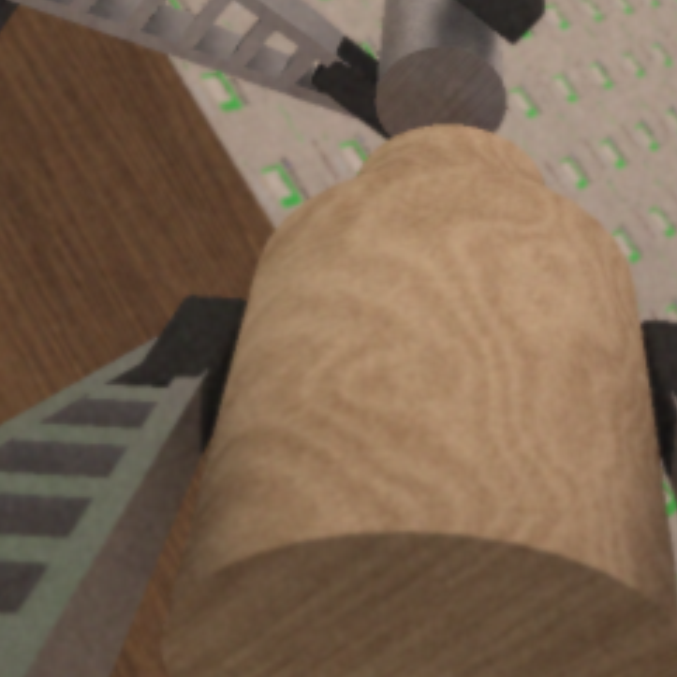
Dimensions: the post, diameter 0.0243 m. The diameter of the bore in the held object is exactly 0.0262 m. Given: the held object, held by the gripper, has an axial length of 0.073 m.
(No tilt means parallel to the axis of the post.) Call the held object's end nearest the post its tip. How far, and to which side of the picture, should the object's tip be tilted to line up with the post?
3° to the left

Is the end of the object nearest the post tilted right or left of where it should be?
right

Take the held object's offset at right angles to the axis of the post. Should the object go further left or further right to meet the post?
left

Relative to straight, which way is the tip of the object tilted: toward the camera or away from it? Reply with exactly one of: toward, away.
toward

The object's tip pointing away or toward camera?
toward
